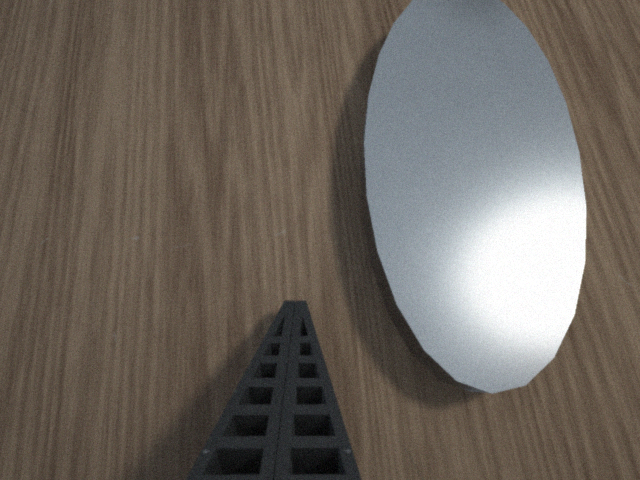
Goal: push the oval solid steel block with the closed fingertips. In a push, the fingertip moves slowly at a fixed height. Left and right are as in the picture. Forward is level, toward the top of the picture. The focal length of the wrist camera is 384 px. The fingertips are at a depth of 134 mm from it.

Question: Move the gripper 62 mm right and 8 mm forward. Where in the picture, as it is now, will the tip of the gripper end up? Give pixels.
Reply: [472, 288]

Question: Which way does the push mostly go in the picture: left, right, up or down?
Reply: right

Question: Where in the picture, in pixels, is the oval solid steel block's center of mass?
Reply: [462, 160]

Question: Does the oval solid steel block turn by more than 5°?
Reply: Yes
